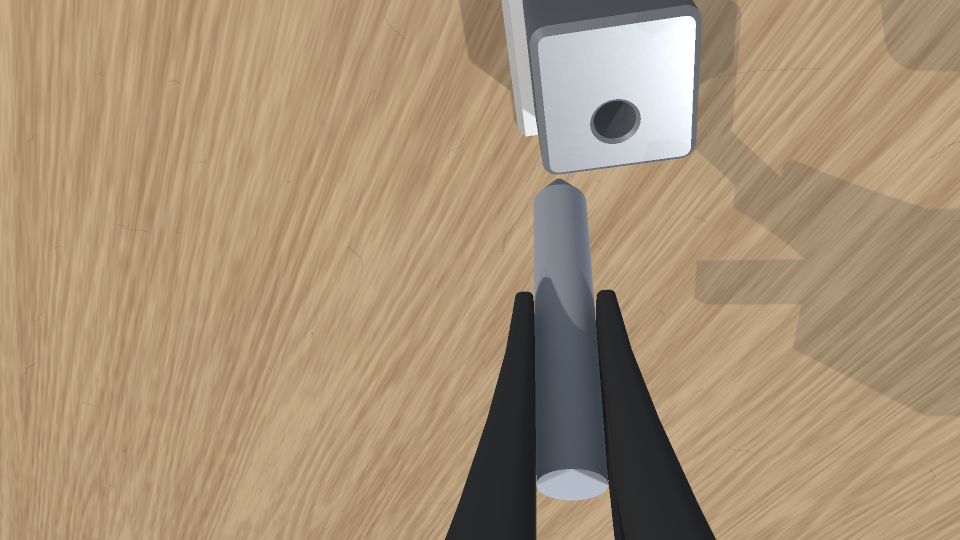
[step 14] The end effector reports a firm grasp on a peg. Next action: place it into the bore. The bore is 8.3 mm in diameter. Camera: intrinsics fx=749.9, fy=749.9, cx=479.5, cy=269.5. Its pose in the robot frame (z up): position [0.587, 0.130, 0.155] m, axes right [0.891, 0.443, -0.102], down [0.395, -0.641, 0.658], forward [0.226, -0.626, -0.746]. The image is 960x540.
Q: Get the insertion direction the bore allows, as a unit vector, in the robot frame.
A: [-0.10, -0.07, -0.99]
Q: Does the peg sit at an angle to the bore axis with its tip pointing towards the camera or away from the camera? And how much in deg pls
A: Towards, 7.4°
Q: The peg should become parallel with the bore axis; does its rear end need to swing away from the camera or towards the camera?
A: Towards
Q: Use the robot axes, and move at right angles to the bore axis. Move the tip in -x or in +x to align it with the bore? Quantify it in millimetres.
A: +x, 16 mm
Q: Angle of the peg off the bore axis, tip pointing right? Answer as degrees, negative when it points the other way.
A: 5.7
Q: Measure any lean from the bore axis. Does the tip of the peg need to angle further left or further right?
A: Further left
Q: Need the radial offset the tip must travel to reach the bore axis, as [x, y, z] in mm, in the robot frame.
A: [16.1, 0.1, -1.6]
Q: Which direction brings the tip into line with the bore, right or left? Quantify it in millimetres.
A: Right, 12 mm
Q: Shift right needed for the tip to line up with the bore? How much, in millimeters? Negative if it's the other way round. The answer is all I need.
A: 12
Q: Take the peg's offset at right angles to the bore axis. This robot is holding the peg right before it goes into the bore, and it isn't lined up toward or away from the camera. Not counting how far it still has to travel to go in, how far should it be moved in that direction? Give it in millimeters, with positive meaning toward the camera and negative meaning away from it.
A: -11 mm
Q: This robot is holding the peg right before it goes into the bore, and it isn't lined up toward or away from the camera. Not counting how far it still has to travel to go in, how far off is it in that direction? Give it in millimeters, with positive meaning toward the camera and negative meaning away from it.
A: +11 mm
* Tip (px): (558, 182)
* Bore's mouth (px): (615, 122)
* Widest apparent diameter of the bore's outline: 44 px
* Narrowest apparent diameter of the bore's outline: 36 px
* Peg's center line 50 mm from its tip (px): (572, 484)
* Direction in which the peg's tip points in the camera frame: [0.04, -0.76, 0.65]
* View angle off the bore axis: 31.1°
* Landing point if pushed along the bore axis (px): (542, 89)
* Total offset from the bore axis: 16 mm
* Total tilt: 9.3°
